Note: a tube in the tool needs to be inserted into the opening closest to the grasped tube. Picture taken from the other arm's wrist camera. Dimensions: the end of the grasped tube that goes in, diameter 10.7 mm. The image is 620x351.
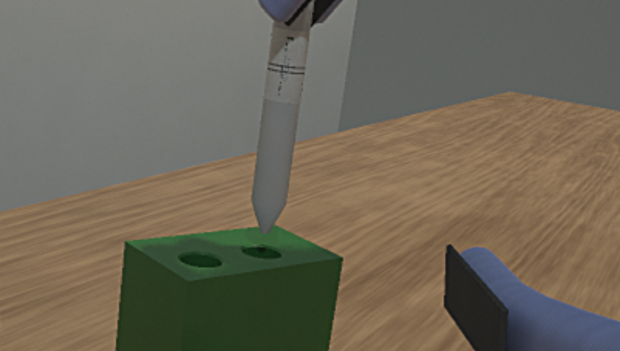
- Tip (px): [264, 232]
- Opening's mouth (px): [262, 251]
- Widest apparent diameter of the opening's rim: 40 px
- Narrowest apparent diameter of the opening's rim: 13 px
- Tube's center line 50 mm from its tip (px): [286, 67]
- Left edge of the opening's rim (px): [242, 248]
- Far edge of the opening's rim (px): [262, 245]
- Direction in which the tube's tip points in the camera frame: [-0.13, 0.96, 0.25]
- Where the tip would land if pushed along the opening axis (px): [262, 251]
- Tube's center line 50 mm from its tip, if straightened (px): [286, 67]
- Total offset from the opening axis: 0.0 mm
